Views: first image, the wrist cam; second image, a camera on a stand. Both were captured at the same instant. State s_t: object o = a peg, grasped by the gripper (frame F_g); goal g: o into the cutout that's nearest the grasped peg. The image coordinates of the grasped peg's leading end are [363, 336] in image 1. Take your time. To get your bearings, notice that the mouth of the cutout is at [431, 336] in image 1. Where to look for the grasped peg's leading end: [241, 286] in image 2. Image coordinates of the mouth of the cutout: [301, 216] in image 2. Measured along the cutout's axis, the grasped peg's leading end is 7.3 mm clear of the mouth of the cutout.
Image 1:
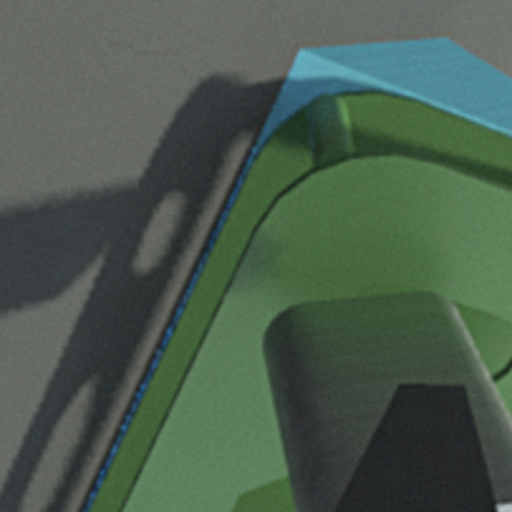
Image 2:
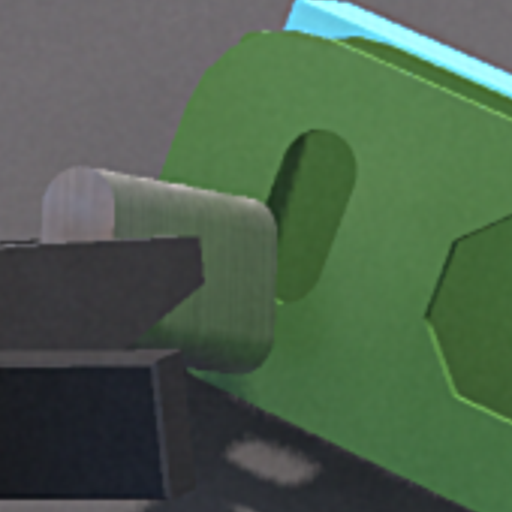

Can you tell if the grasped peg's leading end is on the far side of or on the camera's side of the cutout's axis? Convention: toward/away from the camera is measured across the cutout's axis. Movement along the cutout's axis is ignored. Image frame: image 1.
camera's side
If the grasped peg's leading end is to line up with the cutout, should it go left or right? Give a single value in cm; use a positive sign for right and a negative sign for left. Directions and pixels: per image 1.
0.8
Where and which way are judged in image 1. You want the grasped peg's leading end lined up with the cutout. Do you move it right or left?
right
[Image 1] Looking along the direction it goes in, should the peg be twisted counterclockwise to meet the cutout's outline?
No.
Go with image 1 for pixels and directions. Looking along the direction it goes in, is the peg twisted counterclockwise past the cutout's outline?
Yes.
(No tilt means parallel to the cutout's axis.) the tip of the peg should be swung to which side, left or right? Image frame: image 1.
right
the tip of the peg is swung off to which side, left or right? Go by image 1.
left
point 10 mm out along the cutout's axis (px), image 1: [443, 383]
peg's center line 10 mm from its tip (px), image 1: [379, 381]
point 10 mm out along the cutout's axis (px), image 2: [267, 215]
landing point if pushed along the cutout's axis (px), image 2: [266, 286]
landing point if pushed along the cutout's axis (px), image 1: [358, 303]
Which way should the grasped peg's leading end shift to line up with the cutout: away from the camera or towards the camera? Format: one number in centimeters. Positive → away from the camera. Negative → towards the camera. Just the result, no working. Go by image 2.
-0.5
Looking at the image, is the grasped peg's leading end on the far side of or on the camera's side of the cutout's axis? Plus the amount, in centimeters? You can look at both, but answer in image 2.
far side, 0.5 cm
